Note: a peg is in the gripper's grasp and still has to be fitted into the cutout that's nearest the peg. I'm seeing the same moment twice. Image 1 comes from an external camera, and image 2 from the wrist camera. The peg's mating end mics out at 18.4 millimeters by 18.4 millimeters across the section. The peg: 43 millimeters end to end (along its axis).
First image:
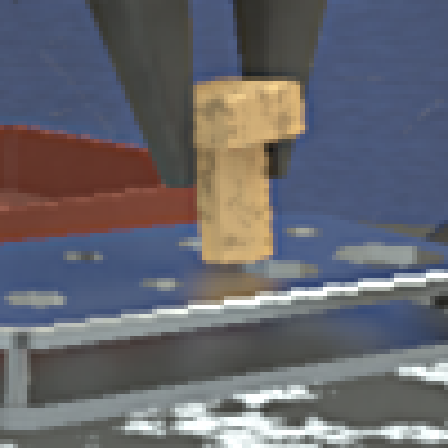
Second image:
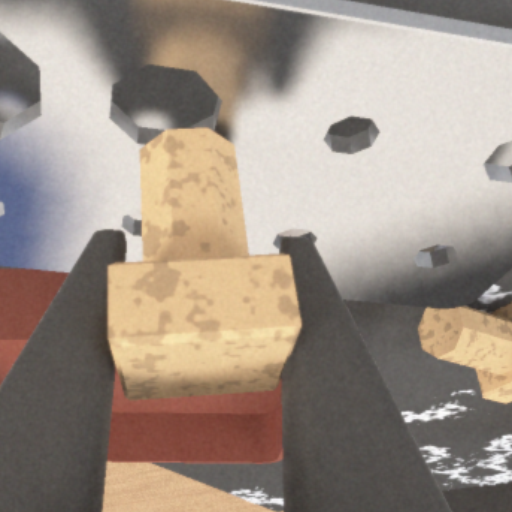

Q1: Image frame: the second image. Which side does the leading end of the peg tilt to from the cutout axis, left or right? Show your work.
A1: Leading end at (187, 159)
30 mm back along its center line: (198, 296)
If it were straight, that would be at (184, 291)
The difference has a component of 14.6 px right
At about 5.81 px/mm, that's 14.6 / 5.81 = 2.5 mm
Its back end leans asin(2.5 / 30) = 5° that way, so its leading end points left
Final answer: Left

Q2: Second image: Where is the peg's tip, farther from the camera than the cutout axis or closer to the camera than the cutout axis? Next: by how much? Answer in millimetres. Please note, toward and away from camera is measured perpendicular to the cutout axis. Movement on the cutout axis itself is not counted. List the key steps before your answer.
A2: The second image: leading end at (187, 159), cutout at (164, 109)
The first image: leading end at (237, 254), cutout at (280, 269)
Let g be the gap along the axis, d the offset away from the second image's camera, and s the offset to the right in the second image
s ≈ 4.7 mm
In the second image it looks 9.4 mm out along the axis: 0.69 g + 0.72 d - 0.02 s = 9.4
In the first image it looks 3.3 mm out along the axis: 0.98 g + 0.14 d - 0.14 s = 3.3
Solving: g = 2.5 mm, d = 10.8 mm
Final answer: Farther, 10.8 mm

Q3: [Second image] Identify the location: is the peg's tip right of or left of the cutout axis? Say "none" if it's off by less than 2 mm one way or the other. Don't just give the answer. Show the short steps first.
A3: Leading end at (187, 159), cutout at (164, 109)
Gap along the axis ≈ 2.5 mm
Pushed straight in, it lands at (187, 150)
Its miss has a component of 24.2 px right
Scale that way ≈ 5.16 px/mm
Offset = 24.2 / 5.16 = 4.7 mm
Final answer: Right

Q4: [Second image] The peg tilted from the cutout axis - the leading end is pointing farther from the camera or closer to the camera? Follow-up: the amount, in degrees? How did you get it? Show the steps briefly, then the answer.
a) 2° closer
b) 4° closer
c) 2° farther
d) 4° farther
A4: Leading end at (187, 159)
30 mm back along its center line: (198, 296)
If it were straight, that would be at (184, 291)
The difference has a component of 5.4 px farther from the camera
At about 2.91 px/mm, that's 5.4 / 2.91 = 1.9 mm
Its back end leans asin(1.9 / 30) = 4° that way, so its leading end points closer to the camera
Final answer: b
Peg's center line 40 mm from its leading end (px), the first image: (224, 100)
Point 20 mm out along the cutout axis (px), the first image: (281, 191)
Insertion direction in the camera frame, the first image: [-0.02, 1.00, -0.02]
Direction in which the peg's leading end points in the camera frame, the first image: [0.08, 1.00, -0.01]
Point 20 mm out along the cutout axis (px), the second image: (160, 193)
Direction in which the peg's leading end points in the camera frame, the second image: [-0.08, -0.85, 0.53]
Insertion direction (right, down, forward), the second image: [0.00, -0.81, 0.58]
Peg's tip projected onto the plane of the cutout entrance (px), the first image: (237, 264)
